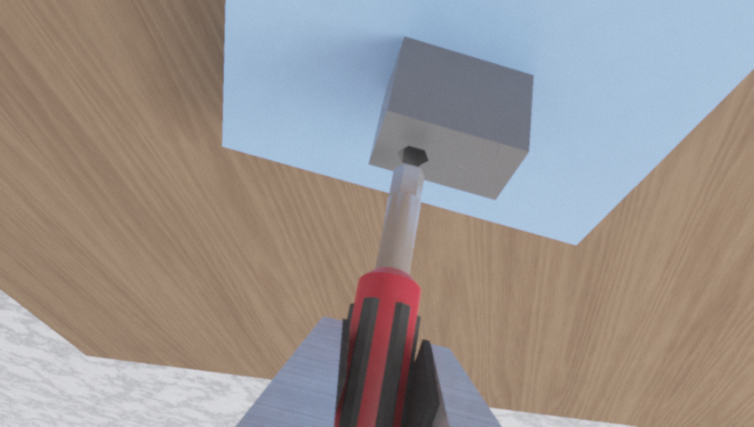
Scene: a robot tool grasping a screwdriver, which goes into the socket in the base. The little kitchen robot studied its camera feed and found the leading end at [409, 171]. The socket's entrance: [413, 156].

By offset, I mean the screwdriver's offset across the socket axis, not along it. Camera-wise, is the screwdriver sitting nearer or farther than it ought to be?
nearer

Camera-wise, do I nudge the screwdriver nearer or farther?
farther

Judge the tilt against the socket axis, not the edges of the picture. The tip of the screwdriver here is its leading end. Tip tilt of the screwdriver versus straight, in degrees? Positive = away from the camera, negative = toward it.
-3°

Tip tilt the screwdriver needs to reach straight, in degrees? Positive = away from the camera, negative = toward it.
+3°

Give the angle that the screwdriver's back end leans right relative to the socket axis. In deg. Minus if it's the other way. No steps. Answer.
1

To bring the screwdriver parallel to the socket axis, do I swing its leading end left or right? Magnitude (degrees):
Right, 1 degree

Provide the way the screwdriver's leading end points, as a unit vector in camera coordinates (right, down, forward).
[0.17, -0.85, 0.50]

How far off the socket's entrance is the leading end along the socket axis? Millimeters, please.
6.4 mm

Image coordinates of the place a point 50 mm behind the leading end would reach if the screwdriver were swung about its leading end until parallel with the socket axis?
[378, 334]

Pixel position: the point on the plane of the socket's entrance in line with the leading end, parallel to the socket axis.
[412, 154]

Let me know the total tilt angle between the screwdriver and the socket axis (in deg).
3 degrees
